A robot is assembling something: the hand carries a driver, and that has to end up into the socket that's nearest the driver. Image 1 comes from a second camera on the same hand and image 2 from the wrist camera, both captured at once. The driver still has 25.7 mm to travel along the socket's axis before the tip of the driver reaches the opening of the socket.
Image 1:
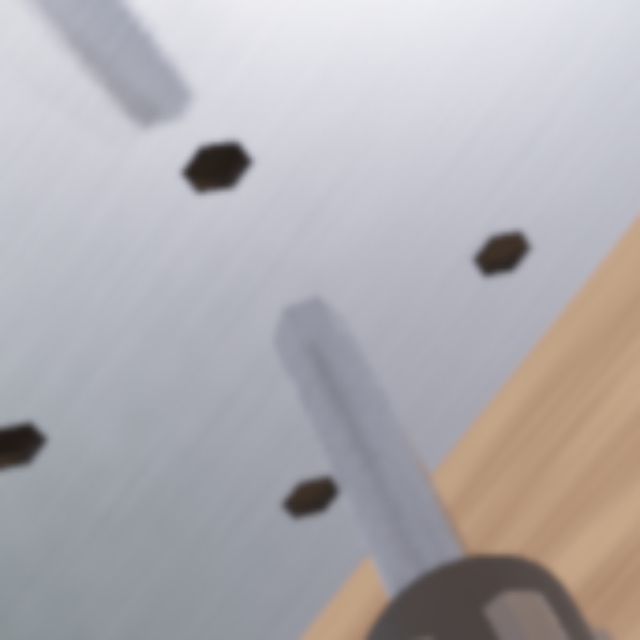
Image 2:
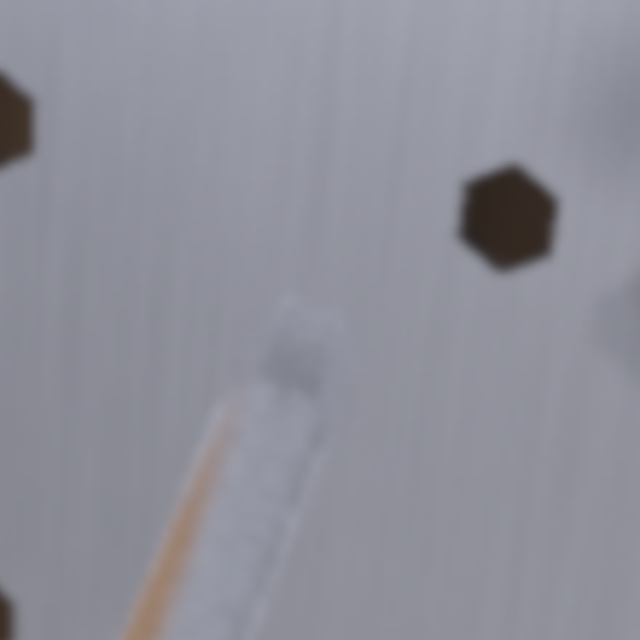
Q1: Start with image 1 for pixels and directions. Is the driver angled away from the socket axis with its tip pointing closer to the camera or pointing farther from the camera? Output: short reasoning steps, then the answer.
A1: If it were straight, the driver would be seen about 47° from end-on
It's seen about 28° from end-on
Its rear end leans 47 - 28 = 19° closer to the camera, so its tip points farther from the camera
So: Farther

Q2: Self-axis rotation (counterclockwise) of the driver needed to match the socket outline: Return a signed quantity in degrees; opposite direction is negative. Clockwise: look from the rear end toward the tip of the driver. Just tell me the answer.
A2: -13

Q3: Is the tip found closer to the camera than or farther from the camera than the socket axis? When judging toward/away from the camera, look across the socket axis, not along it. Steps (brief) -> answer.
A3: Image 1: tip at (307, 326), socket at (217, 167)
Image 2: tip at (306, 339), socket at (507, 219)
Let g be the gap along the axis, d the offset away from image 1's camera, and s the offset to the right in image 1
s ≈ 1.5 mm
In image 1 it looks 18.5 mm out along the axis: 0.67 g + 0.74 d = 18.5
In image 2 it looks -1.5 mm across the axis (down is positive): -1.0 d + 0.1 s = -1.5
Solving: g = 25.8 mm, d = 1.6 mm
So: Farther
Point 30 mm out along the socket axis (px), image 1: (301, 351)
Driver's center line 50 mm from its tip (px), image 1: (435, 584)
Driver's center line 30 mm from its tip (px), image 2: (190, 630)
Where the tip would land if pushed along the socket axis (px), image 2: (477, 214)
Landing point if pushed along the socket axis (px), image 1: (235, 171)

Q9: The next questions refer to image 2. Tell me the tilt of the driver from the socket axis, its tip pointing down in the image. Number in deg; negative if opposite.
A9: -12

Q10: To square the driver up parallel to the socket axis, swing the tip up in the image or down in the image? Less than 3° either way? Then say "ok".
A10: Down
